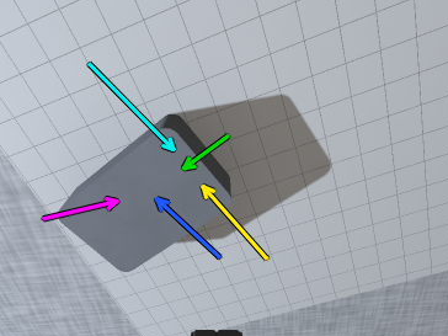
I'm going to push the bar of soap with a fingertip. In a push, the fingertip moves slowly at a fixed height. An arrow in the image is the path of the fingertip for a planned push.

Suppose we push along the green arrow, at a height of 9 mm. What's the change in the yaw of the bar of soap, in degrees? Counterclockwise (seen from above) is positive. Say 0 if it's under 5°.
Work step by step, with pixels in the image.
The push goes from (227, 136) to (184, 168).
In the image, it goes mostly left.
The center of mass is at (147, 197).
The push's line passes through the center of mass.
Pushing left, through the center of mass, slides it with almost no turn.
Answer: 0
